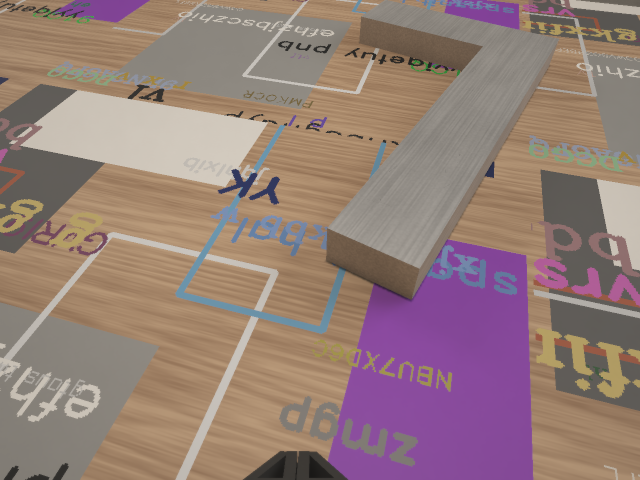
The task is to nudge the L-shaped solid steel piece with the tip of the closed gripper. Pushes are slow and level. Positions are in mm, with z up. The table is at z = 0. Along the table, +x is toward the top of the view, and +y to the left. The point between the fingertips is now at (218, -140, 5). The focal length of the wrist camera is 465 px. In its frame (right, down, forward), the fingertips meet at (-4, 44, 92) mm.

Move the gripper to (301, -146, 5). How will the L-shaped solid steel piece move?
It slides, and turns clockwise by about 5° (seen from above).

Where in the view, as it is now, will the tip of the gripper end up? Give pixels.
(323, 190)

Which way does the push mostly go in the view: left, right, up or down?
up

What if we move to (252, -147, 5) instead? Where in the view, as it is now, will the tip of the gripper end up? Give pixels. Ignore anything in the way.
(329, 316)
